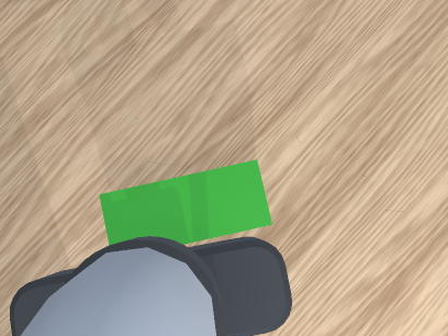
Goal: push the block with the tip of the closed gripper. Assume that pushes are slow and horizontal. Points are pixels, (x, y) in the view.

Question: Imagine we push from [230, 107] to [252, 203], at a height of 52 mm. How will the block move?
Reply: It slides, and turns clockwise by about 25° (seen from above).
